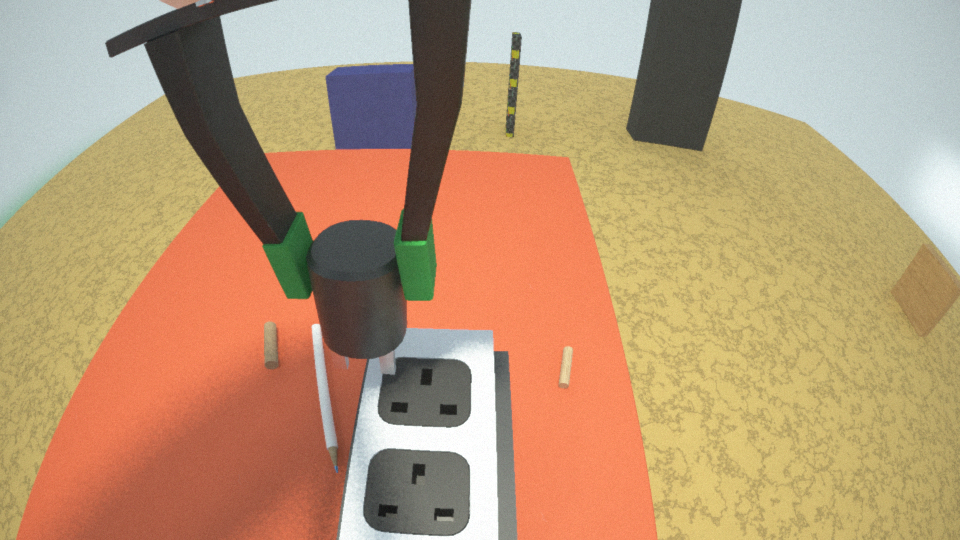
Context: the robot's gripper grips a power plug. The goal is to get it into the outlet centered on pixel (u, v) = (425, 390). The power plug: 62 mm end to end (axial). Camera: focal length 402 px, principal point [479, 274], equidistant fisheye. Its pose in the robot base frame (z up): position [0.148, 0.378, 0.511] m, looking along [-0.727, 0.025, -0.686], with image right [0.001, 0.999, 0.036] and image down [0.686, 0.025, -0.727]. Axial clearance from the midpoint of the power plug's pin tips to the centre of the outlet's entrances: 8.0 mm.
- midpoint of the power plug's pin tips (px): [368, 353]
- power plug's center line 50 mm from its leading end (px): [358, 269]
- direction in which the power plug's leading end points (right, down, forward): [-0.10, 0.78, 0.61]
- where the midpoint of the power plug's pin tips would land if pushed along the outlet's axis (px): [371, 362]

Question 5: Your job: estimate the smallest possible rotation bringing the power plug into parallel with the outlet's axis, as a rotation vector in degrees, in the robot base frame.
[4, 5, 0]

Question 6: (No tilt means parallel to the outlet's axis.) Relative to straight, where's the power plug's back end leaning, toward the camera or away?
It's leaning away from the camera.

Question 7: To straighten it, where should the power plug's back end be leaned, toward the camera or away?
It should be leaned toward the camera.

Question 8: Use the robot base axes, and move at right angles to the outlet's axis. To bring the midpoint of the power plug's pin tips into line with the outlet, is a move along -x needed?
no

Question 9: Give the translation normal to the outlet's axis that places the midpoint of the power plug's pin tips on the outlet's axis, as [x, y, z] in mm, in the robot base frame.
[14.0, 27.6, 0.0]

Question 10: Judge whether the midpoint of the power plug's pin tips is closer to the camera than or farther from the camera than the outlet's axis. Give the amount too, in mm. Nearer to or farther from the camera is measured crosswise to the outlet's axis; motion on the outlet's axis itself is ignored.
farther, 22 mm

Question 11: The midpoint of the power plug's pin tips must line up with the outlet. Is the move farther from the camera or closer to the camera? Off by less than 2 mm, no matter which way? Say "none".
closer

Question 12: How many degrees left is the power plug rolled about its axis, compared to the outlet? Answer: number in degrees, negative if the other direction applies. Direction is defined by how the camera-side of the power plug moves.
0
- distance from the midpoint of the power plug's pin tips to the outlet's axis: 31 mm
